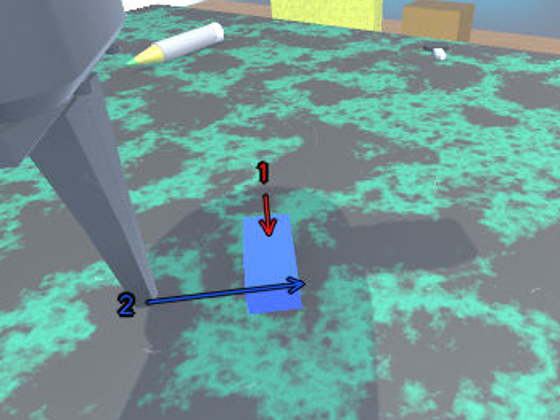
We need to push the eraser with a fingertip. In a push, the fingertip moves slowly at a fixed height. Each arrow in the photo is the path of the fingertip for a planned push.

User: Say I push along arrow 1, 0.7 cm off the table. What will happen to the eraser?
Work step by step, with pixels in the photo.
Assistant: The push goes from (265, 195) to (268, 233).
In the photo, it goes mostly down.
The center of mass is at (270, 259).
The push's line passes through the center of mass.
Pushing down, through the center of mass, slides it with almost no turn.
Answer: It slides along with almost no turn.
